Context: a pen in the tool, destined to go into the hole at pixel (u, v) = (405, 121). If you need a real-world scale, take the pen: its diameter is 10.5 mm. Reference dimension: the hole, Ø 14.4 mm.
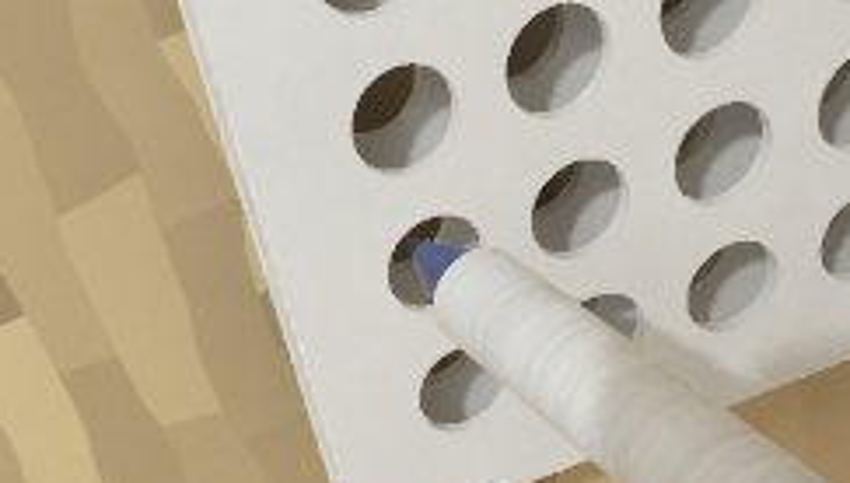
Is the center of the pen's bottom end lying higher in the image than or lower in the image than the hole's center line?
Lower
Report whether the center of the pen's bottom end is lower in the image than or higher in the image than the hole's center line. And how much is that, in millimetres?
4.7 mm lower
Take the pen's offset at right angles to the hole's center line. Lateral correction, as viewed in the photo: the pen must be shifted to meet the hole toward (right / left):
Right
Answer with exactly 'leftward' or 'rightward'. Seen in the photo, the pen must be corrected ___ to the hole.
rightward
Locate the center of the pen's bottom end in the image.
[409, 241]
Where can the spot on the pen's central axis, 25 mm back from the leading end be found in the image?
[528, 335]
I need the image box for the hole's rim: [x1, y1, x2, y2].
[351, 63, 458, 177]
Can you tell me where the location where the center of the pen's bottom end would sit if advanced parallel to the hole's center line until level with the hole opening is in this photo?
[345, 162]
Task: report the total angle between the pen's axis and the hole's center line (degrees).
10
